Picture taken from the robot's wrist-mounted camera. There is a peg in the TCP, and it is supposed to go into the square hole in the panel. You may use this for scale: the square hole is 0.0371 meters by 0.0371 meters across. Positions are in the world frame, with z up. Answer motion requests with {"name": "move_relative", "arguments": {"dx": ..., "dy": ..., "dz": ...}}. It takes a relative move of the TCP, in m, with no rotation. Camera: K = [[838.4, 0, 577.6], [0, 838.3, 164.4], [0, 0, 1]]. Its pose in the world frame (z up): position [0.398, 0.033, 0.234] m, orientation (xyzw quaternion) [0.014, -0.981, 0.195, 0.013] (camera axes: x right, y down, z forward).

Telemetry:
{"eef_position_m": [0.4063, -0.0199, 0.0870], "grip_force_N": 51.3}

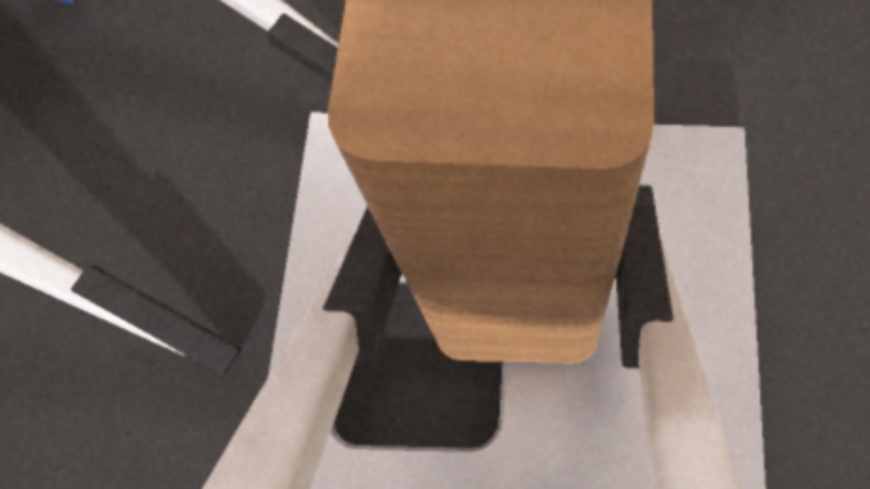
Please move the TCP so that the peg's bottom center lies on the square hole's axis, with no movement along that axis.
{"name": "move_relative", "arguments": {"dx": 0.0219, "dy": 0.0175, "dz": 0.0000}}

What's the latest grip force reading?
51.3 N
